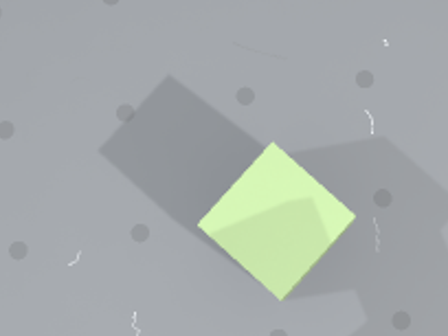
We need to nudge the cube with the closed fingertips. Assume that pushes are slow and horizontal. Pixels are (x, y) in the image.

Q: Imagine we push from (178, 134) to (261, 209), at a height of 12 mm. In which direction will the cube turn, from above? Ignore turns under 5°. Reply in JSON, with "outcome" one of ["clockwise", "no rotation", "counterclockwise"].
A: {"outcome": "no rotation"}
